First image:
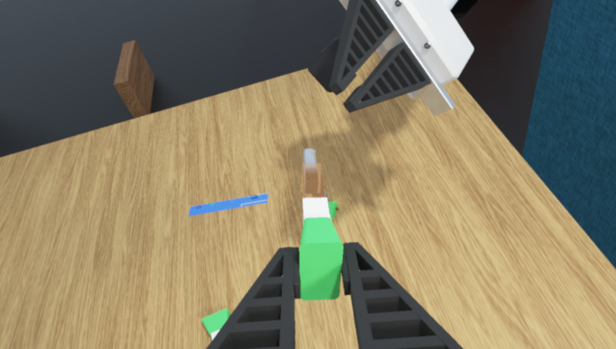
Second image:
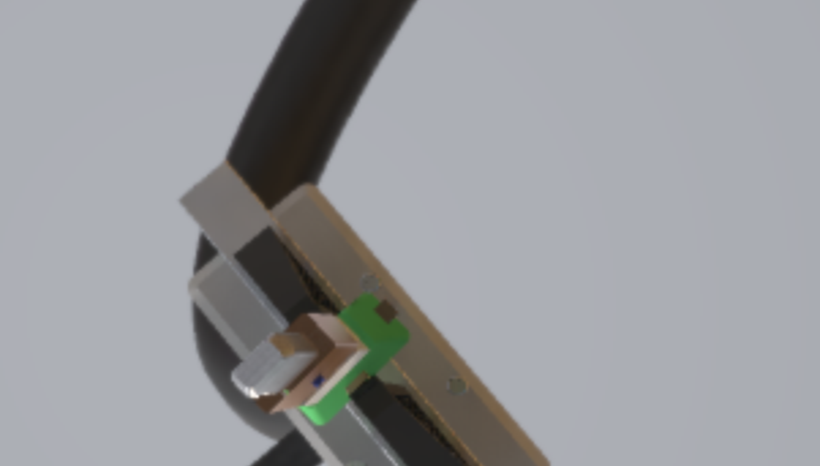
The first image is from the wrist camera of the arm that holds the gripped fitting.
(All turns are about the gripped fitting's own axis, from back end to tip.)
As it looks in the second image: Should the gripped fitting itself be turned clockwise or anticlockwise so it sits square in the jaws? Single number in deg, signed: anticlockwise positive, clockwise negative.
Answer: -4
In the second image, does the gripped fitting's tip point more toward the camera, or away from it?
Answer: toward
